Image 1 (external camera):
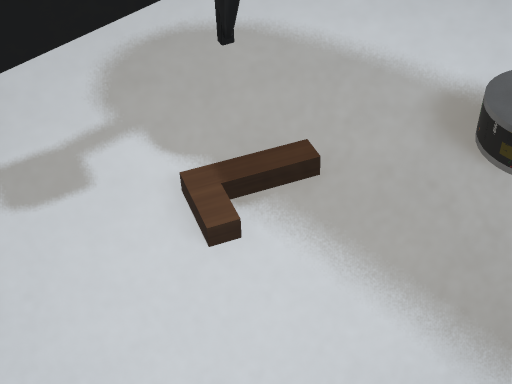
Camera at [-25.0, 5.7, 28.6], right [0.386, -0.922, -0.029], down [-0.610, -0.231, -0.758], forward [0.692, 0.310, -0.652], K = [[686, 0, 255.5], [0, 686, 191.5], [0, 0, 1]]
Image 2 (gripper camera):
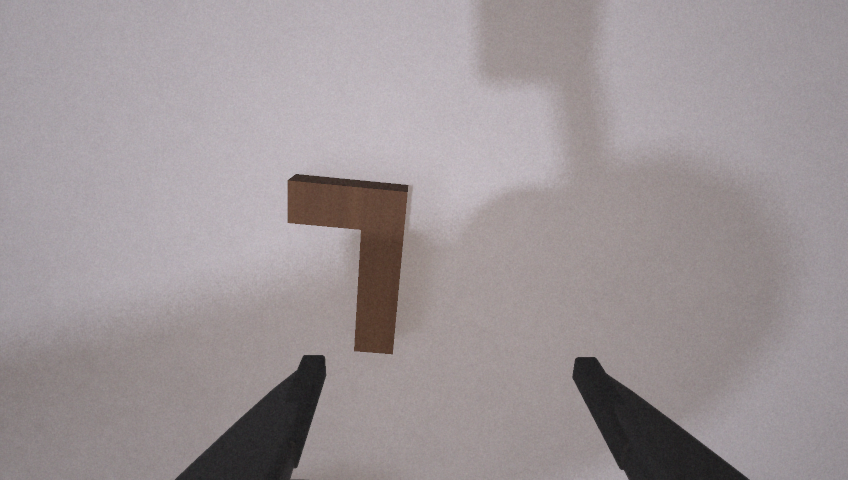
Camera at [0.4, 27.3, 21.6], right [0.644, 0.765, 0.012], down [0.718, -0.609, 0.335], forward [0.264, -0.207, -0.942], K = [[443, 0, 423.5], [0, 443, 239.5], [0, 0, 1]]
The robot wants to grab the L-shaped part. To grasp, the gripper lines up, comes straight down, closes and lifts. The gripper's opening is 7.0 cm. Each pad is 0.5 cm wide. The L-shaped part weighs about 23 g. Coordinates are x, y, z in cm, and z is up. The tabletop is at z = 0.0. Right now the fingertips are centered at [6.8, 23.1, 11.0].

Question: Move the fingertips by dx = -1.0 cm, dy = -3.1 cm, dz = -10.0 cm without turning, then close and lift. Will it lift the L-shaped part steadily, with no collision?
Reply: Yes.

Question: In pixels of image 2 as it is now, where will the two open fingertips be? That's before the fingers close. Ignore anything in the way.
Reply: [306, 266] and [445, 267]
